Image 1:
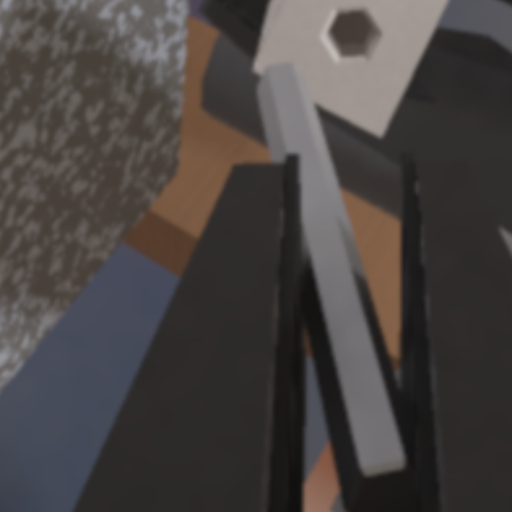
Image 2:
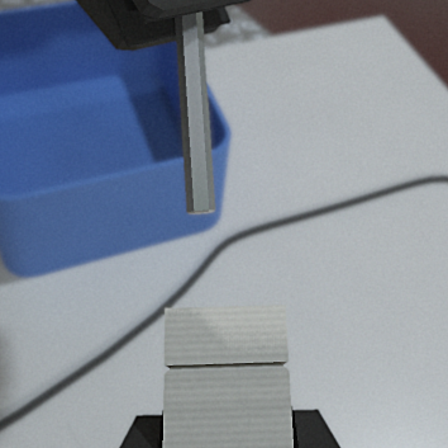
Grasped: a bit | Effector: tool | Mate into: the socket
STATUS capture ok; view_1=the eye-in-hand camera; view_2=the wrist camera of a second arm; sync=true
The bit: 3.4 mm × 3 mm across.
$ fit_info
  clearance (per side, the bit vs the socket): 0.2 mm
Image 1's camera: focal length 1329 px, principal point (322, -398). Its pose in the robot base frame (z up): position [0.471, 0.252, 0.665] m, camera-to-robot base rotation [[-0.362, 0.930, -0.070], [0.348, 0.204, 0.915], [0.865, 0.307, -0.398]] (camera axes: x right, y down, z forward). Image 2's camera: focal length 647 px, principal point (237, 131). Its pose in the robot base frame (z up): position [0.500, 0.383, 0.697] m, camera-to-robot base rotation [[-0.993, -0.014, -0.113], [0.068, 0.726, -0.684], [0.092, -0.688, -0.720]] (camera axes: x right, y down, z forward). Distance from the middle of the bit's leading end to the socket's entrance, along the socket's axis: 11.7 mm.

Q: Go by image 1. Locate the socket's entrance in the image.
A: (351, 35)

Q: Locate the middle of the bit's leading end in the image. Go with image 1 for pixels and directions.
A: (281, 83)

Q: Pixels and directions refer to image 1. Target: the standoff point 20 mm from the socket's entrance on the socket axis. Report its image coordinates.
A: (353, 115)

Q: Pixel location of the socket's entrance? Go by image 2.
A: (225, 313)

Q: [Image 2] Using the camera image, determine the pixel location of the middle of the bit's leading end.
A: (201, 213)

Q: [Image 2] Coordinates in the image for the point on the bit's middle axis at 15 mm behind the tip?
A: (193, 86)

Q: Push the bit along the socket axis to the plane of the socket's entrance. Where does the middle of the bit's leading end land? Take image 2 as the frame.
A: (202, 318)

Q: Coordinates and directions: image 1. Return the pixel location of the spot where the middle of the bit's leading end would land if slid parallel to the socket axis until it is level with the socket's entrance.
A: (288, 40)

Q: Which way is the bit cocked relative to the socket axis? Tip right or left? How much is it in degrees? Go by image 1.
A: Left, 8°

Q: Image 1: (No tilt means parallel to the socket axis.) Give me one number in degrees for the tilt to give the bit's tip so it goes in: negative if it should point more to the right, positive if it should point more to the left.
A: -8°

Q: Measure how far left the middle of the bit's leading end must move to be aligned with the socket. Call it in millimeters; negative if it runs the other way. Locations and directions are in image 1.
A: -5

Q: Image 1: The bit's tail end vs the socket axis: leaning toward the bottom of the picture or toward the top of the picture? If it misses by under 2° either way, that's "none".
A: Down

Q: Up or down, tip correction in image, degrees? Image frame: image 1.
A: Down 7°

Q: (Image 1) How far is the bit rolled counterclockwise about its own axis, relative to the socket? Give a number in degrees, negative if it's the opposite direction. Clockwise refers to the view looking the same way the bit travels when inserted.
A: 4
